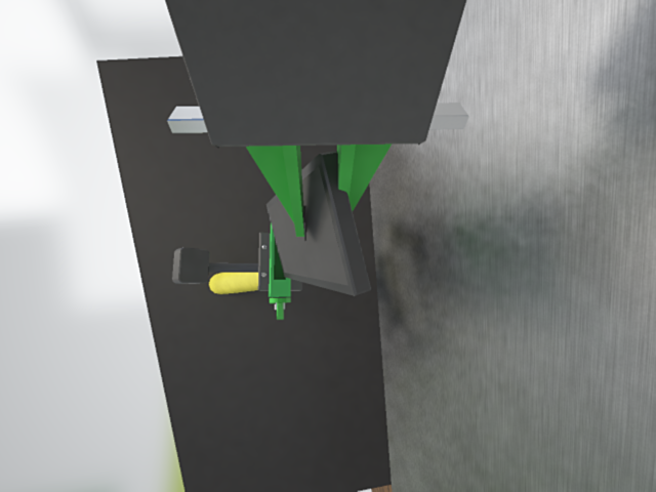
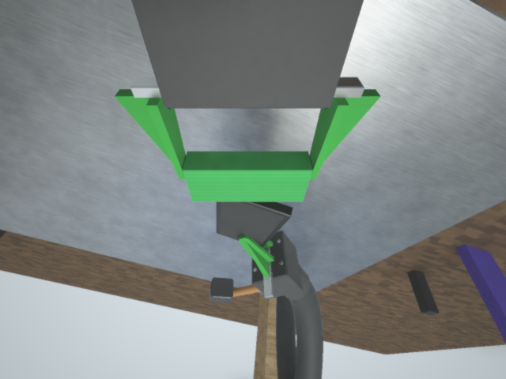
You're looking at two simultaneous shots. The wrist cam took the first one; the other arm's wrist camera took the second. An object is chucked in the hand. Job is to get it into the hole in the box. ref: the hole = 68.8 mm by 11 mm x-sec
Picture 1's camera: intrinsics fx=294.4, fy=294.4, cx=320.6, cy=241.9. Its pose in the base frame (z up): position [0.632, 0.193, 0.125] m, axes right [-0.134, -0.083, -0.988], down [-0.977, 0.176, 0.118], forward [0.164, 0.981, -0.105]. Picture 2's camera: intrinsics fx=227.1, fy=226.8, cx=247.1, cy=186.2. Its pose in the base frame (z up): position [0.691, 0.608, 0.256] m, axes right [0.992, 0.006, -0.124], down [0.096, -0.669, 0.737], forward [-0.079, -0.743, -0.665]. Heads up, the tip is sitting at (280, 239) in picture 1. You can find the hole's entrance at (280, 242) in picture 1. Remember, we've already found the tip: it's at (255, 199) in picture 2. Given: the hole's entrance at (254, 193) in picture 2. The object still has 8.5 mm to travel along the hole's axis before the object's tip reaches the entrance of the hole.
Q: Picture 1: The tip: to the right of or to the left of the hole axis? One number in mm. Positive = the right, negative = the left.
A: 0

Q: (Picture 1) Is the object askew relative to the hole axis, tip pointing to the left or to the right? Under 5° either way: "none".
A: left

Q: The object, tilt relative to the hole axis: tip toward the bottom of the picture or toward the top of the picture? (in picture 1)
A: up

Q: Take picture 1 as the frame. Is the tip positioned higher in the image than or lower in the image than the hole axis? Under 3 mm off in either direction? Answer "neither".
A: neither

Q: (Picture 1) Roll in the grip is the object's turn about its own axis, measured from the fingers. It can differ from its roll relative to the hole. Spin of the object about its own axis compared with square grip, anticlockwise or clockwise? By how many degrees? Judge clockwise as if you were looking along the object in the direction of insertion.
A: 14° anticlockwise

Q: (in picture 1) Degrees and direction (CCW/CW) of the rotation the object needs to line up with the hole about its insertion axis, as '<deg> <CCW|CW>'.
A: 16 CW

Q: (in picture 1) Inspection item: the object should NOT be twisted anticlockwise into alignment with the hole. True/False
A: True
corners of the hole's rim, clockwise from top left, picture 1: (274, 206), (286, 207), (285, 279), (273, 279)
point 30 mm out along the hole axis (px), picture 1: (280, 235)
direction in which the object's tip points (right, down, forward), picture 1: [-0.35, 0.05, 0.94]
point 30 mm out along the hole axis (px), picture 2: (253, 213)
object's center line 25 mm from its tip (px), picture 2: (251, 209)
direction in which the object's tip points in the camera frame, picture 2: [0.13, -0.44, -0.89]
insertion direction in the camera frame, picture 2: [0.00, -0.64, -0.77]
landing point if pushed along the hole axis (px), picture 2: (255, 193)
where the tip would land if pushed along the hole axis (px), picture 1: (280, 241)

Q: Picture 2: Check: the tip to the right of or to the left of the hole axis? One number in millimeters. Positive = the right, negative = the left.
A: 1
